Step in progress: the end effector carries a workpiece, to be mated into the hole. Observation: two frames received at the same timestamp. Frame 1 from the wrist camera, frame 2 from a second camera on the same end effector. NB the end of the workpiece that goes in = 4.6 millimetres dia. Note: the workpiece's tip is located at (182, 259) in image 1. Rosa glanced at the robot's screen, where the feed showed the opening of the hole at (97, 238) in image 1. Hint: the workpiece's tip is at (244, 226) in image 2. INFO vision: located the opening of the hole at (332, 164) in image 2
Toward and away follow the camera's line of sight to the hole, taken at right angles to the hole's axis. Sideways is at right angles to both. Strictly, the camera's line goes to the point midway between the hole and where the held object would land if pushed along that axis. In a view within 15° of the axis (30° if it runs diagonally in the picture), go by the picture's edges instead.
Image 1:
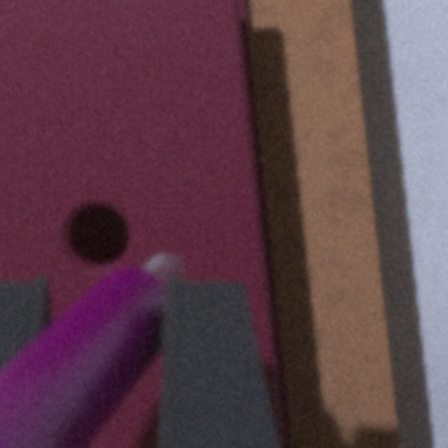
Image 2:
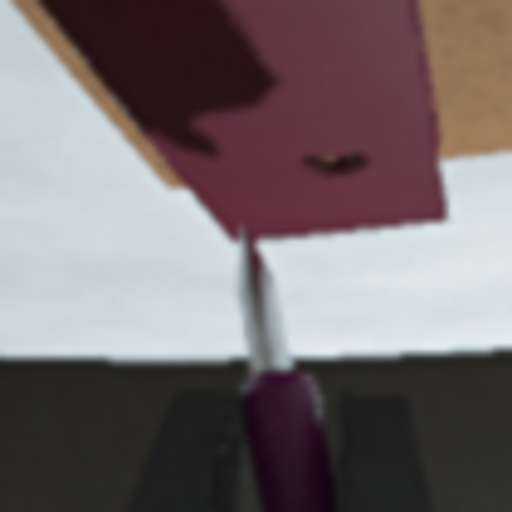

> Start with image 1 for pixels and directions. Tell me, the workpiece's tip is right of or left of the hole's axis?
right
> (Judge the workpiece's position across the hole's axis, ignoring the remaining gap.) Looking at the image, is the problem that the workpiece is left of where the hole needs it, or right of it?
It's right of it.
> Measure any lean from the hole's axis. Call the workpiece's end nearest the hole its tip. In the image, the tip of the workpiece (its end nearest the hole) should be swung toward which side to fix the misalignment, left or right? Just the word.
left
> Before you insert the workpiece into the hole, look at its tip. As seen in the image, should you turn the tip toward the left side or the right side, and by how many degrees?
The left side, 8 degrees
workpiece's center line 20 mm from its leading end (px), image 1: (129, 316)
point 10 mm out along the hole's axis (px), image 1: (81, 265)
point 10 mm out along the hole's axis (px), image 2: (338, 245)
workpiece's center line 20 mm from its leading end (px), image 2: (277, 395)
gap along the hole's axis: 6.9 mm
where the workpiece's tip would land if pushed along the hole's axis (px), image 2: (242, 170)
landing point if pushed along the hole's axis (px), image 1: (188, 240)
